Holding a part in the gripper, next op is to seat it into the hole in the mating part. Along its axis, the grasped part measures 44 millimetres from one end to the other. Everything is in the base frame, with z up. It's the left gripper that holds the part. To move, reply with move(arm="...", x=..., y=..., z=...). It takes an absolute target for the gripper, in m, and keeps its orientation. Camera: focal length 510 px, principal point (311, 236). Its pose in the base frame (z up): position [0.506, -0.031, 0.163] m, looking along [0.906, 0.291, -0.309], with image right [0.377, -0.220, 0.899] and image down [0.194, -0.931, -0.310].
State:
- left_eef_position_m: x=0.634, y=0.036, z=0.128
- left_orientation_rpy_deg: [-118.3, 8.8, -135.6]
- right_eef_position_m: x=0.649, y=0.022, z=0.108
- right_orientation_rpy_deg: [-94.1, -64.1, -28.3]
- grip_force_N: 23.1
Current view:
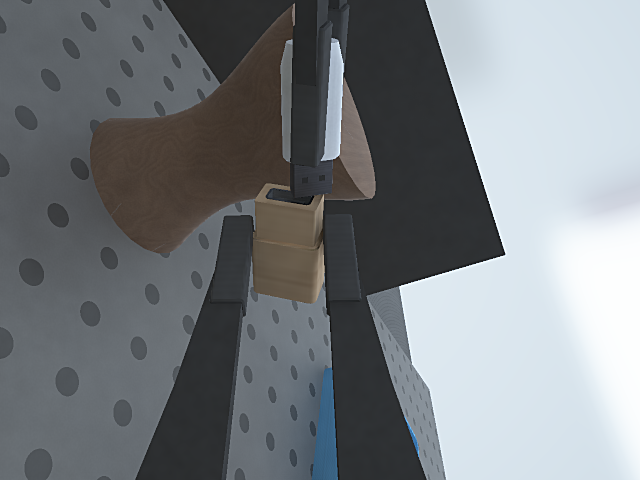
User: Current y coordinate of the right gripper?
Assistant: 0.022

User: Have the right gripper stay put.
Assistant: move(arm="right", x=0.649, y=0.022, z=0.108)

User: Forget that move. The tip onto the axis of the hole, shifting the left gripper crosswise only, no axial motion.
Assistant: move(arm="left", x=0.631, y=0.037, z=0.122)

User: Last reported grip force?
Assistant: 23.1 N
